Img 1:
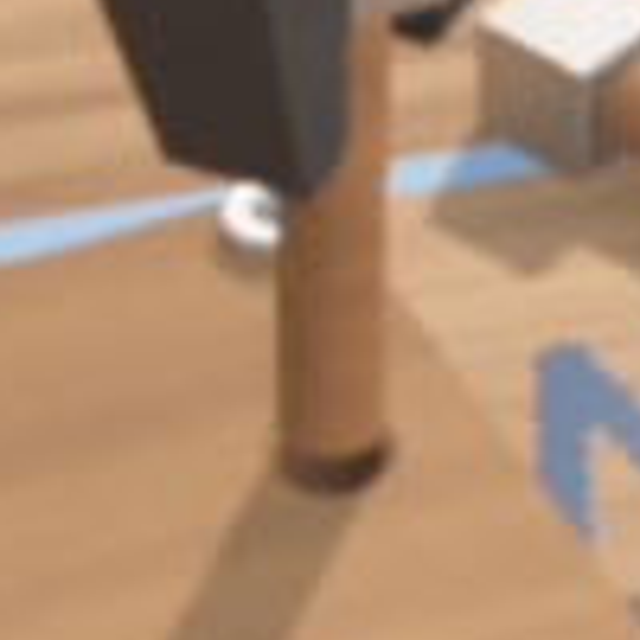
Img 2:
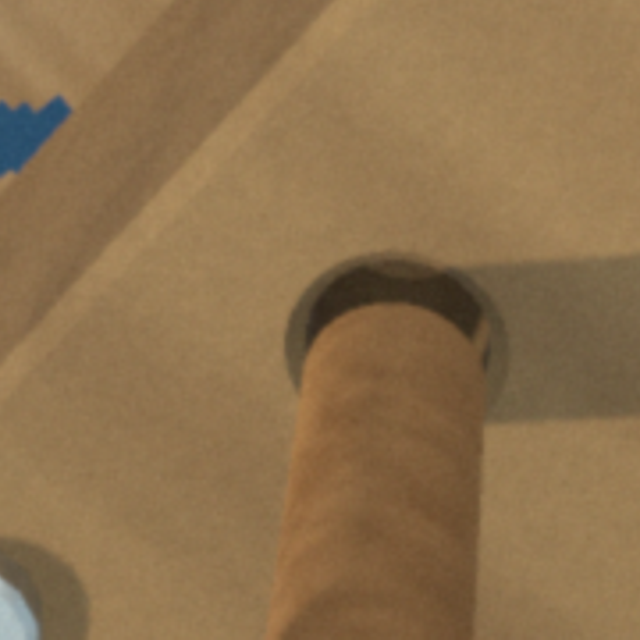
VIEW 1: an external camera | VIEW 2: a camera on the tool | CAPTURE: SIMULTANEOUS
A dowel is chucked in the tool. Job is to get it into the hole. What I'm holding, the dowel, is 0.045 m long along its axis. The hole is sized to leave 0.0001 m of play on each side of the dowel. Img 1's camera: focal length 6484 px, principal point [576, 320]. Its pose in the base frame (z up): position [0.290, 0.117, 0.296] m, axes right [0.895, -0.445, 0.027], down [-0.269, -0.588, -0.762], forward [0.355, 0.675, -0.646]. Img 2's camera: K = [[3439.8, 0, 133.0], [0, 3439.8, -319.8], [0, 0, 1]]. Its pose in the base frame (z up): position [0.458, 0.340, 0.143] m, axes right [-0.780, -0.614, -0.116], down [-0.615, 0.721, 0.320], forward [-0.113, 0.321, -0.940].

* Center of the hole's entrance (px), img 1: [329, 449]
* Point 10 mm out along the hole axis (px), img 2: [384, 491]
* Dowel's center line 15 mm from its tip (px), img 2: [372, 609]
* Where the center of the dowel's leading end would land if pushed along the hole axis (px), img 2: [397, 350]
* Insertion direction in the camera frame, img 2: [0.12, -0.32, 0.94]
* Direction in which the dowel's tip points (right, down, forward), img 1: [-0.03, 0.76, 0.64]
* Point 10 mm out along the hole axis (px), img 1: [329, 329]
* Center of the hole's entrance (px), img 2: [396, 352]
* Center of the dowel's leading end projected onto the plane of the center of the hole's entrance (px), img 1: [330, 450]
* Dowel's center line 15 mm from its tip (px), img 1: [331, 235]
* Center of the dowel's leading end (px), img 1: [330, 419]

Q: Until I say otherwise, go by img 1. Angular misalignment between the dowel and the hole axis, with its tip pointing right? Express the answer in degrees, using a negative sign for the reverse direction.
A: 0

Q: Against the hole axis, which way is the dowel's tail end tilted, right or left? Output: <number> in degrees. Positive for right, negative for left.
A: 0
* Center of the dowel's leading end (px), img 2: [394, 384]
